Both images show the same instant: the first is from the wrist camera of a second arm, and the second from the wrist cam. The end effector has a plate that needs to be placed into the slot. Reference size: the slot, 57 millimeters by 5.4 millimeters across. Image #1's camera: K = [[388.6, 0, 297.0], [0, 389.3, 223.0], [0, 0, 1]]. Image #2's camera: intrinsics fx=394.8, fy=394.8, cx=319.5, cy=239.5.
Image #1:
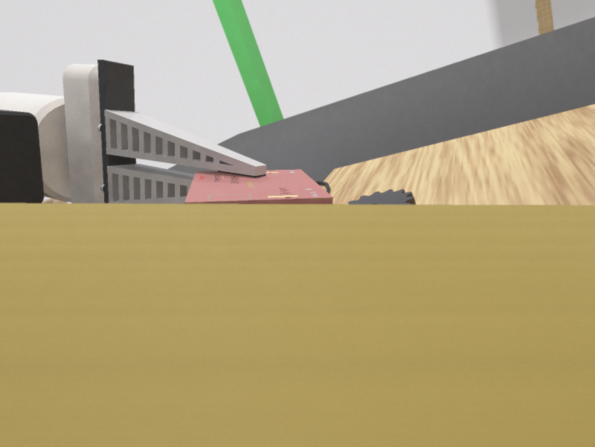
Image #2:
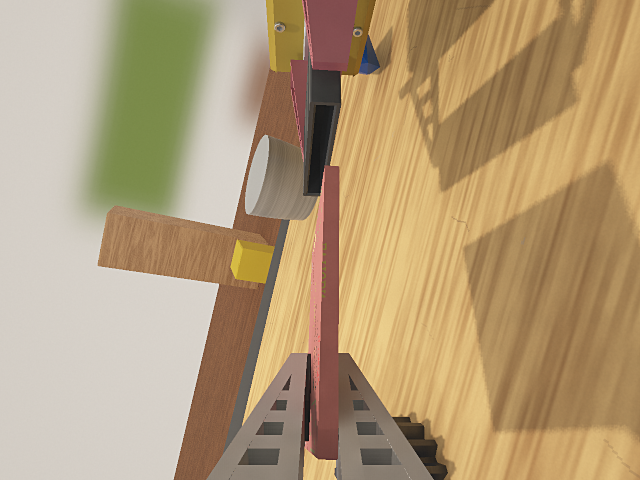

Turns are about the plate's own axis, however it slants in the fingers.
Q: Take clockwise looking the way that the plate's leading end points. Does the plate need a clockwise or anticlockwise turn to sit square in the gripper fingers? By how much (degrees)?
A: anticlockwise, 4.4°
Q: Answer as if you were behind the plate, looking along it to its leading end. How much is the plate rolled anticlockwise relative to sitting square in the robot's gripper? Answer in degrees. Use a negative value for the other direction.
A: -4.4
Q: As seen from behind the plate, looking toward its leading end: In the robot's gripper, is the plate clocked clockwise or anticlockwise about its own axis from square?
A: clockwise
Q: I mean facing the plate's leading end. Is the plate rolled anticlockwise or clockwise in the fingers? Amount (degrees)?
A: anticlockwise, 4.4°
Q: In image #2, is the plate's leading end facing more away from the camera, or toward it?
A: away
